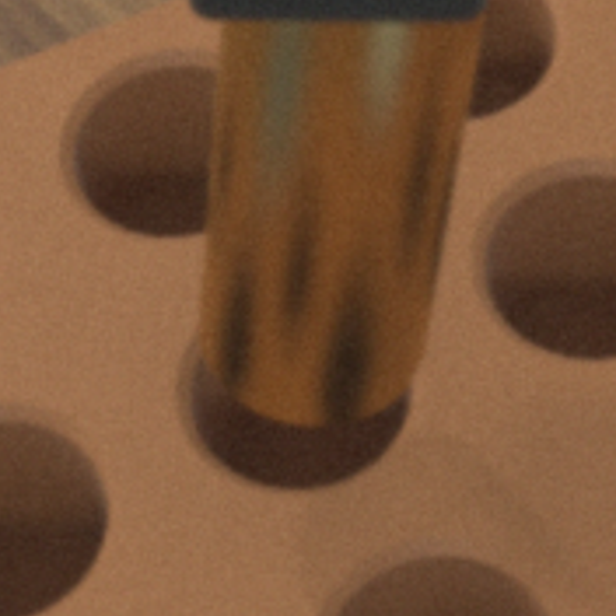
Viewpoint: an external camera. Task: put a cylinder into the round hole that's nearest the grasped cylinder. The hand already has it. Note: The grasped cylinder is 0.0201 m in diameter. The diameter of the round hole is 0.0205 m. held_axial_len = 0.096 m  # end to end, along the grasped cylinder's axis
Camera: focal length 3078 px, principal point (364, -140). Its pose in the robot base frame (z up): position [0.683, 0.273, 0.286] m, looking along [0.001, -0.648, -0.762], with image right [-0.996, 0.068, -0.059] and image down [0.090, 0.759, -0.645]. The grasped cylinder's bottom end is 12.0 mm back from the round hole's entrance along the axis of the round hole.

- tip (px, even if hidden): (311, 337)
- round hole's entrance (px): (300, 383)
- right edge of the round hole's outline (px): (410, 367)
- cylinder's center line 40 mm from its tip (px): (347, 52)
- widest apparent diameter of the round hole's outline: 223 px
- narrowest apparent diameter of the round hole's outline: 193 px
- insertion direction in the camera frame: [0.06, 0.65, 0.76]
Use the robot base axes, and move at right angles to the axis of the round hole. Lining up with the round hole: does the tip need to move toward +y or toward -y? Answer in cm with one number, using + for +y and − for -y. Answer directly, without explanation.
-0.3
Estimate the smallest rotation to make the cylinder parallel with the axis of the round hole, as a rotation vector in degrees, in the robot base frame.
[-1, 8, 0]
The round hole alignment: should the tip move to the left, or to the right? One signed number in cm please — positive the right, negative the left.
-0.2
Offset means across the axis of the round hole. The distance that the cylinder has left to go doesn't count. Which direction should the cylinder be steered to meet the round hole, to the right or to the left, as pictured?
It should be steered to the left.
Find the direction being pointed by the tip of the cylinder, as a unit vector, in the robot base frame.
[0.14, 0.03, -0.99]
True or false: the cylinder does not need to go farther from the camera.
False
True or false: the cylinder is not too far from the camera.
True
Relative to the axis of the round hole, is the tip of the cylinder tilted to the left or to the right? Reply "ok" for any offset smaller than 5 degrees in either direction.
left
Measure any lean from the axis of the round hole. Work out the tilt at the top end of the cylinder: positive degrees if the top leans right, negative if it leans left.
+8°
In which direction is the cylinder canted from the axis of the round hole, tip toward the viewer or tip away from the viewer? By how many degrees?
toward, 1 degree
